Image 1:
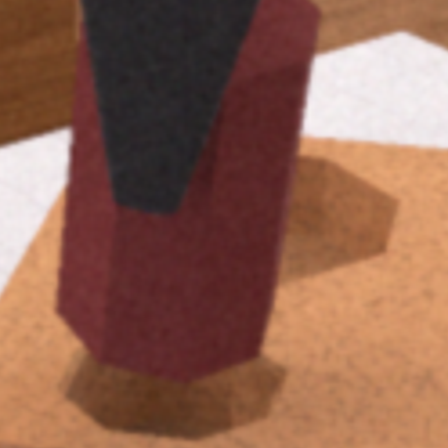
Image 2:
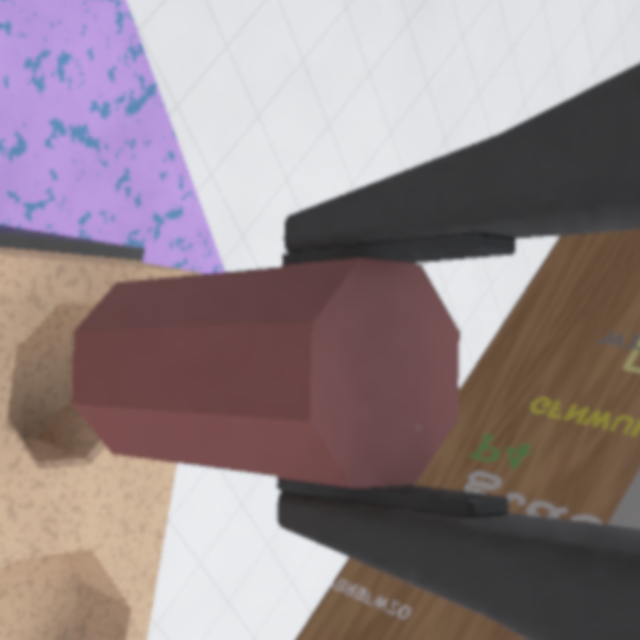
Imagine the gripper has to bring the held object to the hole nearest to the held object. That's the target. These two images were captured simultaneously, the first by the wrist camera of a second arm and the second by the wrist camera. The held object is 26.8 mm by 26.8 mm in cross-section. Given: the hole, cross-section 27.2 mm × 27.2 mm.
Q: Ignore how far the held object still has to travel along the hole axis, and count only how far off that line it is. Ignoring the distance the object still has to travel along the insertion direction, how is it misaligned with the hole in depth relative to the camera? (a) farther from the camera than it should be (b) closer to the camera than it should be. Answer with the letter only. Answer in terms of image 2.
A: b
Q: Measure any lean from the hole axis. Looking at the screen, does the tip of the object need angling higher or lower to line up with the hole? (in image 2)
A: Higher
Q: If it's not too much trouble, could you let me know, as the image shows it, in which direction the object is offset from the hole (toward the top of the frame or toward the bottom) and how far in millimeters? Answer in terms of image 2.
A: Toward the top of the frame, 6 mm
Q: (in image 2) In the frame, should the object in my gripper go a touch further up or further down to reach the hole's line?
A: down
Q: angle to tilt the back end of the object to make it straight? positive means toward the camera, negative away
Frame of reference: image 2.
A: -10°
